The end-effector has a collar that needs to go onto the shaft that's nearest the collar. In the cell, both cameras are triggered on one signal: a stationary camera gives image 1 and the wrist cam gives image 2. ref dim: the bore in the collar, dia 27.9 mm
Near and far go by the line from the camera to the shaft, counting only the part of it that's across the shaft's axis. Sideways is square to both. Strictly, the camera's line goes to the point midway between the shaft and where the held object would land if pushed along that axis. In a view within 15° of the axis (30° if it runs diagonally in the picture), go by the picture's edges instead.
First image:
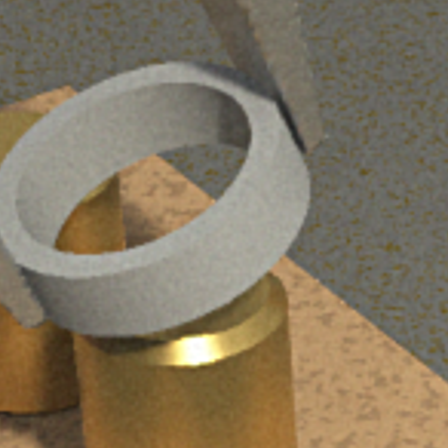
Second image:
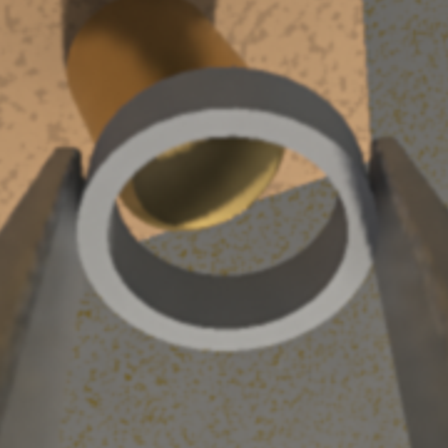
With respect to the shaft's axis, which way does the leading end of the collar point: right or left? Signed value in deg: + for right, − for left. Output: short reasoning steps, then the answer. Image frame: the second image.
Leading end at (227, 187)
10 mm back along its center line: (228, 239)
If it were straight, that would be at (257, 234)
The difference has a component of 27.2 px left
At about 8.74 px/mm, that's 27.2 / 8.74 = 3.1 mm
Its rear end leans asin(3.1 / 10) = 18° that way, so its leading end points right
Answer: 18

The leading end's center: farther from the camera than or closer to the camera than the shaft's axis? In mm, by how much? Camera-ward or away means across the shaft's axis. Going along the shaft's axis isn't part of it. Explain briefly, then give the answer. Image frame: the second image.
The second image: leading end at (227, 187), shaft at (207, 161)
The first image: leading end at (166, 228), shaft at (178, 290)
Let g be the gap along the axis, d the offset away from the second image's camera, and s the offset to the right in the second image
s ≈ 0.2 mm
In the second image it looks 4.0 mm out along the axis: 0.62 g + 0.79 d = 4.0
In the first image it looks 7.2 mm out along the axis: 0.84 g - 0.36 d + 0.4 s = 7.2
Solving: g = 8.0 mm, d = -1.2 mm
Answer: 1.2 mm closer

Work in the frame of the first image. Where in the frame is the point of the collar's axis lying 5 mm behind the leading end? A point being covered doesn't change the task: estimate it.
(149, 197)

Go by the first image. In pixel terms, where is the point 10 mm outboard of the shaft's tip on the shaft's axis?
(172, 217)

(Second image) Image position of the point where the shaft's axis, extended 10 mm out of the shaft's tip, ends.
(235, 203)

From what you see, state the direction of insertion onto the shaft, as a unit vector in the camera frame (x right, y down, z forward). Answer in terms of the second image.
[-0.38, -0.40, 0.84]

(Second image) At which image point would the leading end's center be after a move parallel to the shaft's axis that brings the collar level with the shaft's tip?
(205, 154)

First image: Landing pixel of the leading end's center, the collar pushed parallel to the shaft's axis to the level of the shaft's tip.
(172, 286)

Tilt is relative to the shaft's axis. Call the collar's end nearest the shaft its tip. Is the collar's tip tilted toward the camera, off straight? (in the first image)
No.
